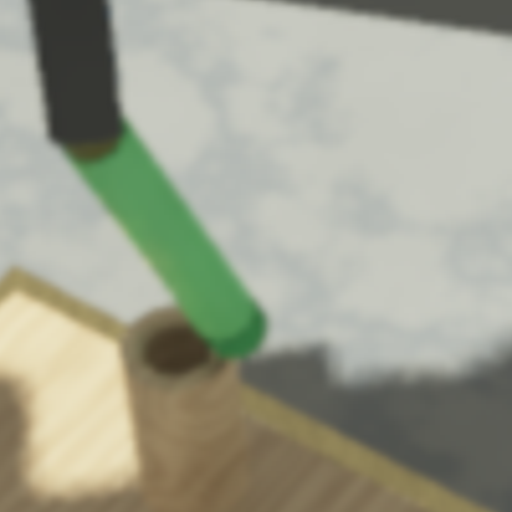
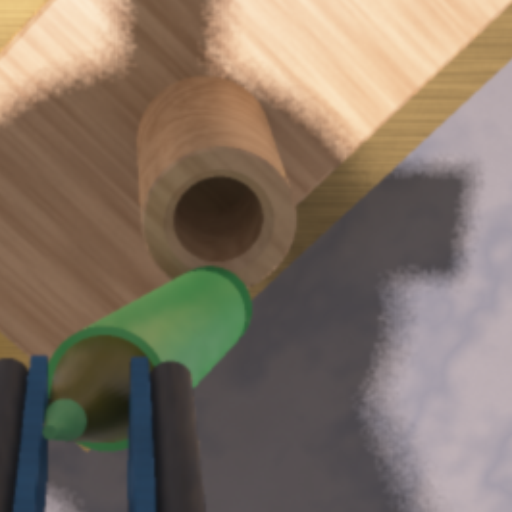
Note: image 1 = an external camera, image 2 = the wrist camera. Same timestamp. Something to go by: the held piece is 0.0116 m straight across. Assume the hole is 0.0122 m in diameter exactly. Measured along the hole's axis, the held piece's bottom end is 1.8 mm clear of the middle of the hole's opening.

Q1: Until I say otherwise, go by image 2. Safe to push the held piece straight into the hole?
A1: No. Tilt the held piece's back end 8 degrees right and 18 degrees to the far side, pivoting on its leading end. Move the held piece 3.0 mm right and 11.2 mm to the near side. Then push it straight in.
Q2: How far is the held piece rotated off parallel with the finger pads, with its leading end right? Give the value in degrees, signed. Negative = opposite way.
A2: 12
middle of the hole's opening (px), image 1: (176, 345)
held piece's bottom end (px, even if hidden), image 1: (240, 333)
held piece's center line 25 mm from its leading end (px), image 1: (193, 269)
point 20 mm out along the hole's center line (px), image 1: (166, 269)
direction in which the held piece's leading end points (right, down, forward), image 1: [0.22, 0.51, 0.83]
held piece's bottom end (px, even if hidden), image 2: (210, 307)
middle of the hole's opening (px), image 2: (218, 223)
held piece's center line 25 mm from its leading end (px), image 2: (183, 329)
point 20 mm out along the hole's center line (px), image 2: (229, 277)
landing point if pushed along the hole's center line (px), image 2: (209, 302)
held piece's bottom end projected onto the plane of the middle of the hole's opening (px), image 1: (241, 339)
